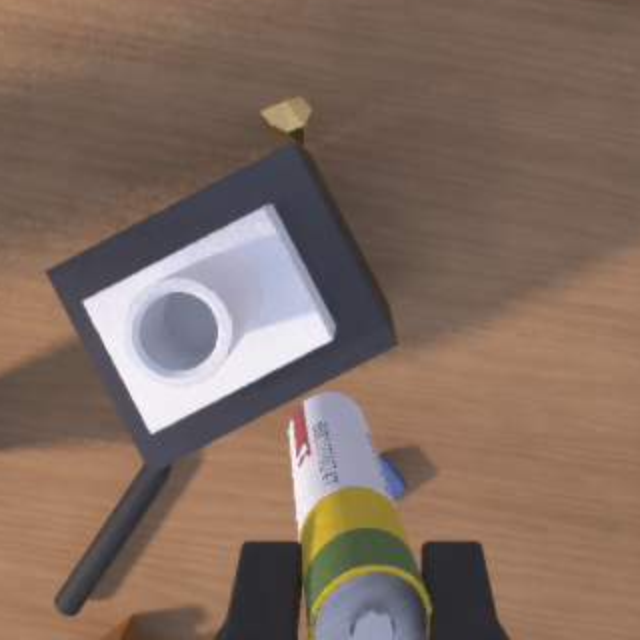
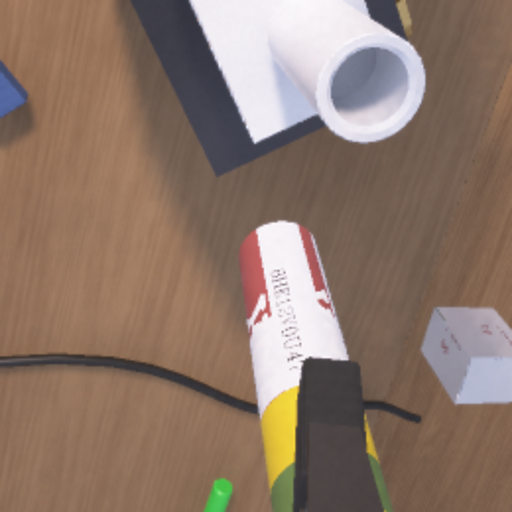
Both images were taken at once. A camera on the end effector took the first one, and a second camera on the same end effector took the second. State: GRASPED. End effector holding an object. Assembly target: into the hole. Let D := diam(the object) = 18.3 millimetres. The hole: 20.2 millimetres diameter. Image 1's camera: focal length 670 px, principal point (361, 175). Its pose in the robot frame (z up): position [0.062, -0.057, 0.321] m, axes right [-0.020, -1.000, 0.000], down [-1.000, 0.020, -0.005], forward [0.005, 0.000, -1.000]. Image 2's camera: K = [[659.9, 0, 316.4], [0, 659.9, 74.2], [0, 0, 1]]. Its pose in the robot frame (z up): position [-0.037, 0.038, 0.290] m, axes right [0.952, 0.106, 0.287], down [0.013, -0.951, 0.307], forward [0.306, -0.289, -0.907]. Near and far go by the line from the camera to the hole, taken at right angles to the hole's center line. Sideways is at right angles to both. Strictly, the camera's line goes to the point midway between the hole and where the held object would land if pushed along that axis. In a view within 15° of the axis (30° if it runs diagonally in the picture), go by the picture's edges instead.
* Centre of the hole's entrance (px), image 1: (177, 332)
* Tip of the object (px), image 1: (327, 428)
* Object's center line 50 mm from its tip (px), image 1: (357, 561)
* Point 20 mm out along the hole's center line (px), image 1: (152, 353)
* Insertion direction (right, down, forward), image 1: [0.00, 0.00, 1.00]
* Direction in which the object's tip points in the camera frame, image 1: [-0.15, -0.07, 0.99]
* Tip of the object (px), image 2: (277, 251)
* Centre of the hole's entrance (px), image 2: (372, 89)
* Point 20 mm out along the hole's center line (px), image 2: (406, 120)
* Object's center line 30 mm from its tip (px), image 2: (299, 355)
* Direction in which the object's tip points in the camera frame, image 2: [-0.20, -0.44, 0.88]
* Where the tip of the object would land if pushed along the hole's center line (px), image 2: (269, 234)
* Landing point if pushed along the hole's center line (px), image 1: (329, 417)

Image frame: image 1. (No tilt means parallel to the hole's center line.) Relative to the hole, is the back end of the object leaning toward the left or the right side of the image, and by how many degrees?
Toward the right side, 10 degrees

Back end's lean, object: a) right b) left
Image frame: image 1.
a
